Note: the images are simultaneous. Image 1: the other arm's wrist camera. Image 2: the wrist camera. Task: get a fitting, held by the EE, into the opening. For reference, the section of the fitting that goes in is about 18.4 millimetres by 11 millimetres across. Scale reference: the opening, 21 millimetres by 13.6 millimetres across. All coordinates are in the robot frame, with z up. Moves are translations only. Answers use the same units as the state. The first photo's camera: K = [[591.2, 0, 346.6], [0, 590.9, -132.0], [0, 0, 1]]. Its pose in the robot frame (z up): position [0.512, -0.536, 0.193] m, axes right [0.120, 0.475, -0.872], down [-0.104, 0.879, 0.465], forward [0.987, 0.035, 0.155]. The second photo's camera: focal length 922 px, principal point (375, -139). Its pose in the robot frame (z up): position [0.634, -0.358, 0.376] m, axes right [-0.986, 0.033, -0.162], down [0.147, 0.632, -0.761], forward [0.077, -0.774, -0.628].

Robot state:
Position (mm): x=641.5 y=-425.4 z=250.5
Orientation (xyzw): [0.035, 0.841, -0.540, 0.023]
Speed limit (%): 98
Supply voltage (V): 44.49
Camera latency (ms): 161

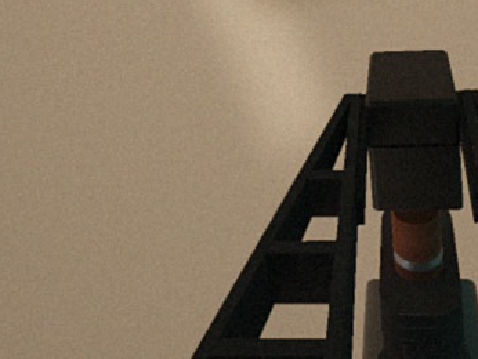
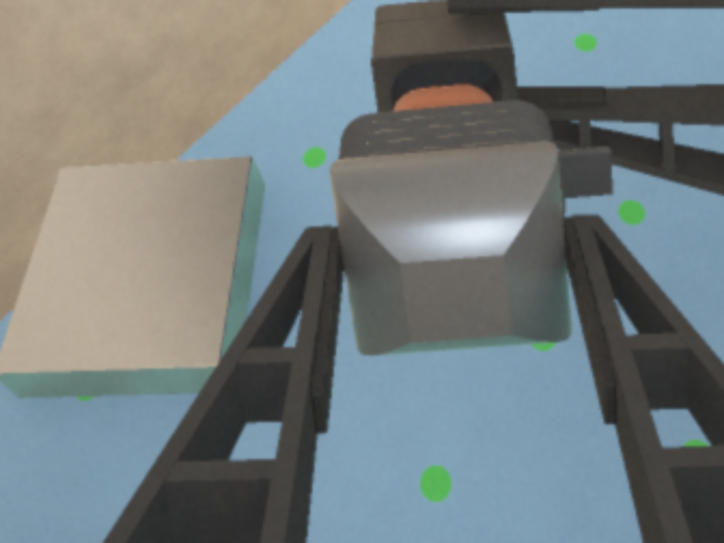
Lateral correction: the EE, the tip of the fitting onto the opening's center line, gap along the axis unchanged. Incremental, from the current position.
x=-0.6 y=0.3 z=-0.6

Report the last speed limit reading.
98%
